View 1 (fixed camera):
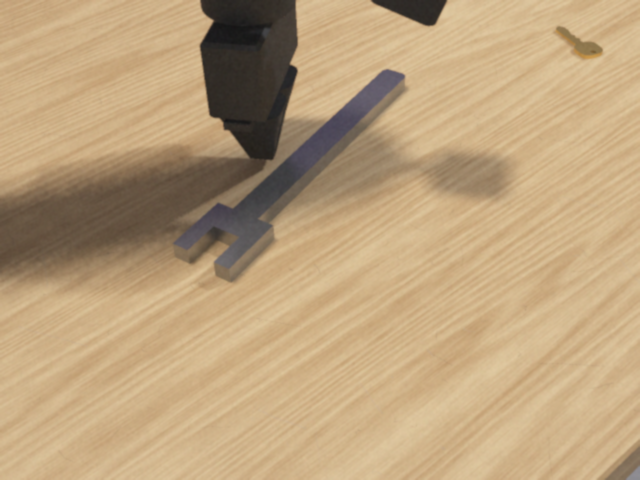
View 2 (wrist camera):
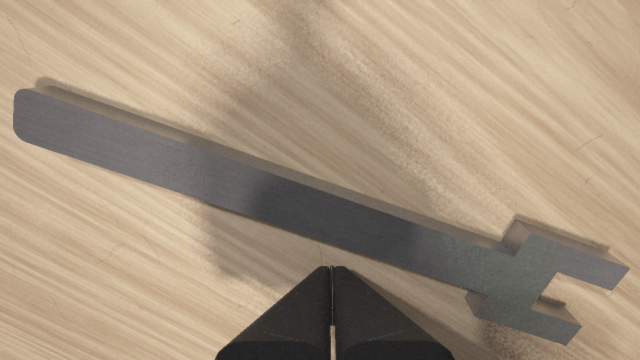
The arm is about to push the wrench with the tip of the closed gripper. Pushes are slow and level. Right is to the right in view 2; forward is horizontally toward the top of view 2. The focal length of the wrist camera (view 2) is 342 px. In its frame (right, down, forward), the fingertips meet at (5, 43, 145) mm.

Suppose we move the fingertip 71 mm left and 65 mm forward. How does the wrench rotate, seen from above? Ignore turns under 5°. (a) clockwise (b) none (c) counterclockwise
a
